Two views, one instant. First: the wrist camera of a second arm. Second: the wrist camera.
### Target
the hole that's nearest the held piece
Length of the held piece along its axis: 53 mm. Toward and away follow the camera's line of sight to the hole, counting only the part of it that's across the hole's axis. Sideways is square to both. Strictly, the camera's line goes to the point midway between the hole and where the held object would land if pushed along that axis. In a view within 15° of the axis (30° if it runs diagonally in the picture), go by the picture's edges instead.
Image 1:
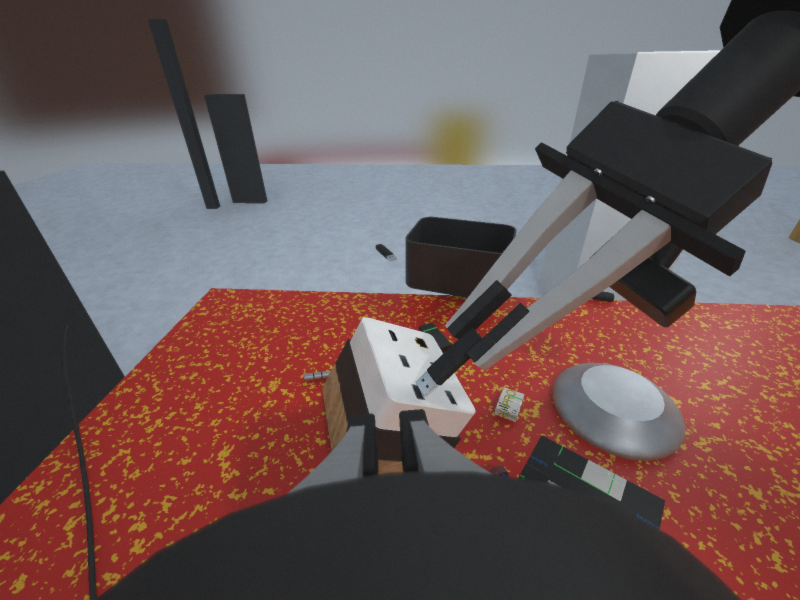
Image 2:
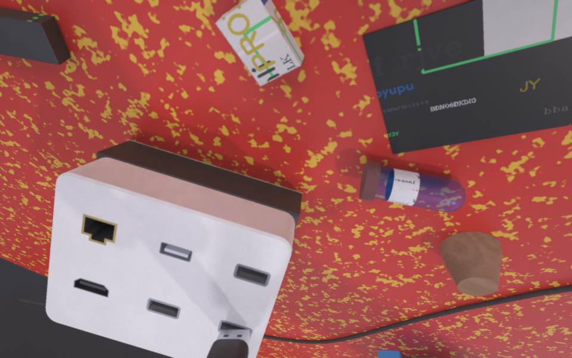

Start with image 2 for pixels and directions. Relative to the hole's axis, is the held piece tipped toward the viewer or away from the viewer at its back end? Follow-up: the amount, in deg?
17.7° toward

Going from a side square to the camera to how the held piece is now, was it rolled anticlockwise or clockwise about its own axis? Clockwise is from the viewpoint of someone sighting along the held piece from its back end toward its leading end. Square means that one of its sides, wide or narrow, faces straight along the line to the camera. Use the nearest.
anticlockwise

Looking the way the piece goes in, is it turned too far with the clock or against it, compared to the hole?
Against it

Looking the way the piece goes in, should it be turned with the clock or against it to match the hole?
With it
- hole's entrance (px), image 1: [417, 391]
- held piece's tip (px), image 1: [421, 389]
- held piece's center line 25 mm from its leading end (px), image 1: [447, 364]
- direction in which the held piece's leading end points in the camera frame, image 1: [-0.68, 0.70, 0.20]
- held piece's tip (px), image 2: [235, 334]
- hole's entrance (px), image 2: [235, 330]
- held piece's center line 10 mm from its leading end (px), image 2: [231, 347]
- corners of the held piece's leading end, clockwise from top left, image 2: [220, 329], [249, 329], [249, 340], [220, 340]
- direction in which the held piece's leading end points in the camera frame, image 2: [0.00, 0.00, 1.00]
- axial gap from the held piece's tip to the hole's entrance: 3 mm
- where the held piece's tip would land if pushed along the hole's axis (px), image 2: [236, 329]
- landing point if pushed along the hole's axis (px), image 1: [418, 392]
